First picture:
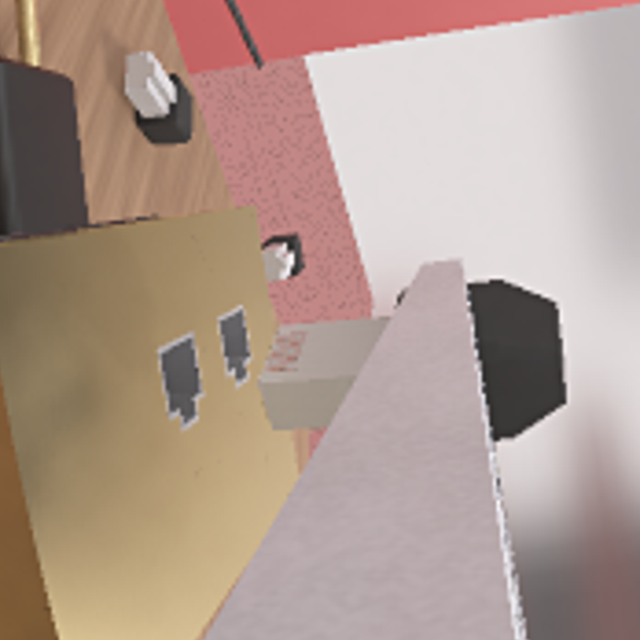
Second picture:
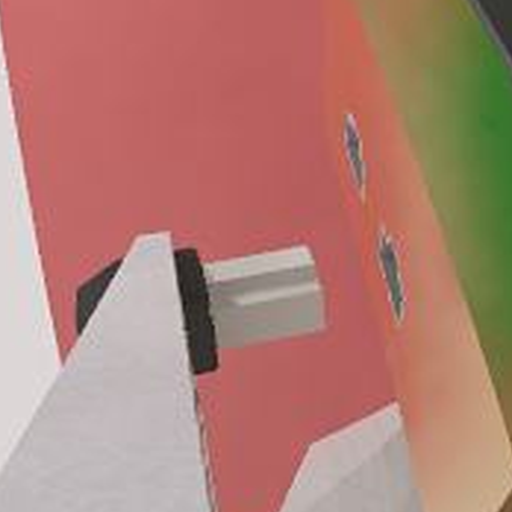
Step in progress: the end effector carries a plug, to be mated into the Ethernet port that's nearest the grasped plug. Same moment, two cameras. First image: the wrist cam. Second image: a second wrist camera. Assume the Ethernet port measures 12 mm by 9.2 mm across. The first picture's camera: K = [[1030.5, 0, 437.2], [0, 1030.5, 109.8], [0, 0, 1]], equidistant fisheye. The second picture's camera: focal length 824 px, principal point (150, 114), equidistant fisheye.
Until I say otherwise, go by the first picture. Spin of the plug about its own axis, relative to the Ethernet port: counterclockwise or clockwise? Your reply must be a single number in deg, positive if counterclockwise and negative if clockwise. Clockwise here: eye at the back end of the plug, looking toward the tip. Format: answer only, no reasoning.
23
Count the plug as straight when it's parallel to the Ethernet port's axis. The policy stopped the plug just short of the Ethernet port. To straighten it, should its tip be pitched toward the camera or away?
Its tip should be pitched toward the camera.
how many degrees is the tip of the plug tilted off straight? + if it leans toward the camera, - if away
-3°
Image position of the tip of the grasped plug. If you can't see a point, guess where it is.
(274, 376)
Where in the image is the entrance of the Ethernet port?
(181, 374)
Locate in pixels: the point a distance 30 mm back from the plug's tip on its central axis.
(537, 354)
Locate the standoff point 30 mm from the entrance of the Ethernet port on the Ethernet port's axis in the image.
(434, 345)
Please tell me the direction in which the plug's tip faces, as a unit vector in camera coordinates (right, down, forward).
[-0.98, 0.12, 0.13]
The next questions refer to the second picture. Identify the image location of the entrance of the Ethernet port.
(391, 276)
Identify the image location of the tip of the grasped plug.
(314, 287)
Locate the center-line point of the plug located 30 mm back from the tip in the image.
(100, 325)
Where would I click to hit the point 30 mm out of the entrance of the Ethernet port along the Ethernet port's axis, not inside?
(181, 308)
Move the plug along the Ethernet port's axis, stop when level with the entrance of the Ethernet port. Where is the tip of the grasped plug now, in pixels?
(392, 273)
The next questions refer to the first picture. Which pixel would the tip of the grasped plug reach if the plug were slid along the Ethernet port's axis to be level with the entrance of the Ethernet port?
(181, 385)
